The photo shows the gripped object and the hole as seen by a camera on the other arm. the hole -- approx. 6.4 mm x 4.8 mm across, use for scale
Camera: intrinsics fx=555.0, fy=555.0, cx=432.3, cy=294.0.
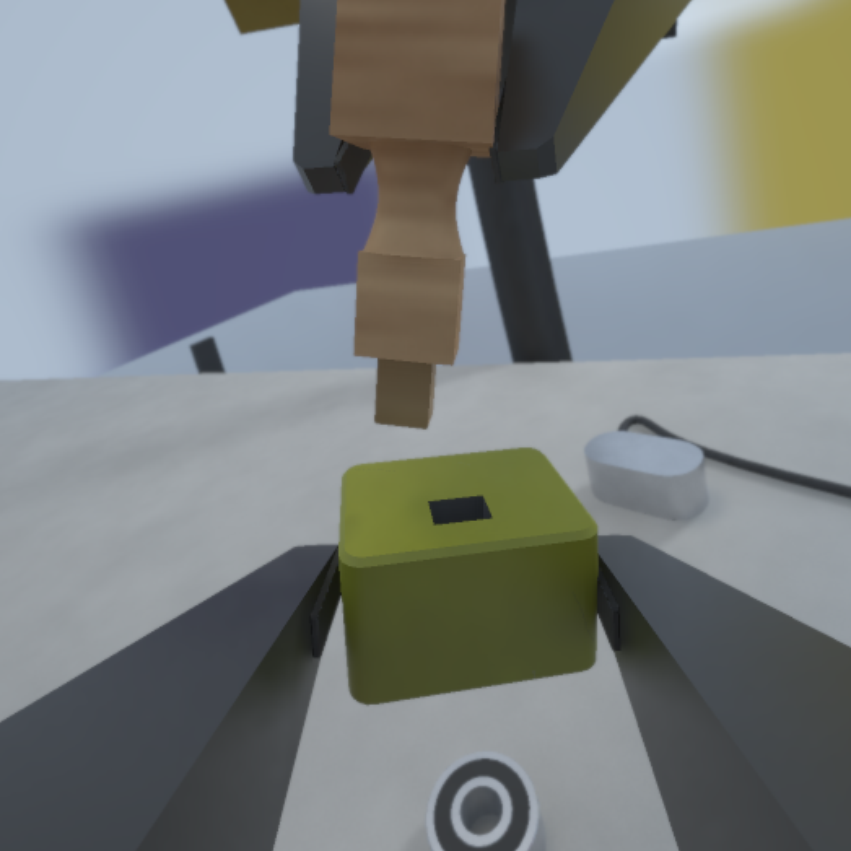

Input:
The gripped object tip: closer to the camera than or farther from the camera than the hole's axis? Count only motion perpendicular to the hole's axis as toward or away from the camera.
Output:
Farther
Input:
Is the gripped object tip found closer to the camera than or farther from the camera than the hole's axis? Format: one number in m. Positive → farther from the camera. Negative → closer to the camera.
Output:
0.0051
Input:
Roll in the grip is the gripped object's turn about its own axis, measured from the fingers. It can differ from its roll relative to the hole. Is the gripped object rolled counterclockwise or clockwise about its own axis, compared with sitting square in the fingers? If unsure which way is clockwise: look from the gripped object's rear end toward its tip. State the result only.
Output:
Counterclockwise
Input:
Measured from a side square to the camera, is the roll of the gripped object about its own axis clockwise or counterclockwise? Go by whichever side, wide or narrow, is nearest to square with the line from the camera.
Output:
Clockwise
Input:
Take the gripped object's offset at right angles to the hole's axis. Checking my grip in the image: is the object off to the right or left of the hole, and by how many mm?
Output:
Left, 5.8 mm
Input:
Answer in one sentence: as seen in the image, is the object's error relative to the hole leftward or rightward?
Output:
Its error is leftward.
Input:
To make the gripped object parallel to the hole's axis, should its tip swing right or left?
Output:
Right
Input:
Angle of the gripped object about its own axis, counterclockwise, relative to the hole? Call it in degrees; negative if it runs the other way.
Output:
-15.5
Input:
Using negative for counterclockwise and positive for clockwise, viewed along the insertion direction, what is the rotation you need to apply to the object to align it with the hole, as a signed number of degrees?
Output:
-15.5°
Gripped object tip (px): (404, 419)
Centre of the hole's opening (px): (459, 509)
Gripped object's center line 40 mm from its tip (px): (426, 57)
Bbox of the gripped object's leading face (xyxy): [374, 409, 432, 430]
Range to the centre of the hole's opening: 6.6 cm
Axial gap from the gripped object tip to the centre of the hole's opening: 0.0087 m
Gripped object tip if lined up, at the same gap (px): (456, 435)
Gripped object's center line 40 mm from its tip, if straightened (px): (385, 56)
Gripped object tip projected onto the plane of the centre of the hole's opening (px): (407, 488)
